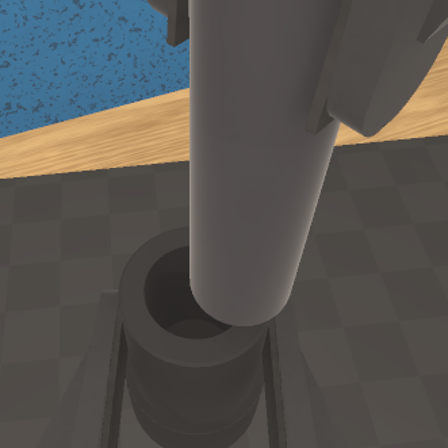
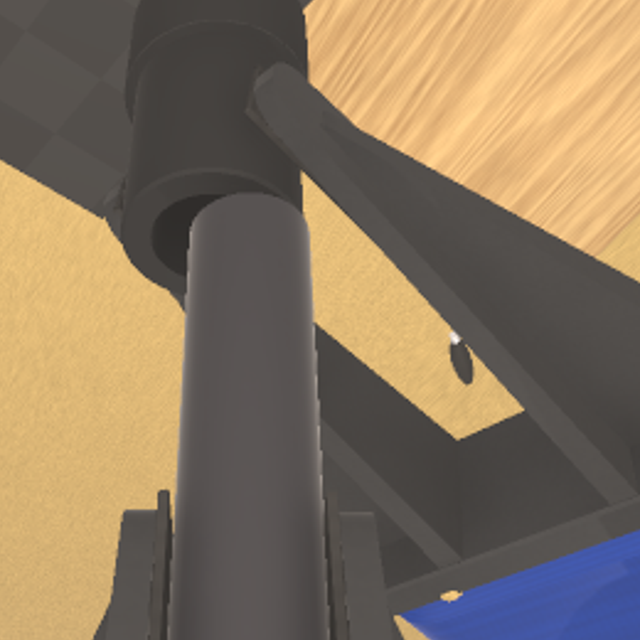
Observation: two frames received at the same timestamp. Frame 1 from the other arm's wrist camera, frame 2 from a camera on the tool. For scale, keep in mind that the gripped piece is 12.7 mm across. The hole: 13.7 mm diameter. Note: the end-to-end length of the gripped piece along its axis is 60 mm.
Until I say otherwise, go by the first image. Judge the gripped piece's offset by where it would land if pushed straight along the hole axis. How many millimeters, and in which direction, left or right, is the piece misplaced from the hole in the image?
5.6 mm, right
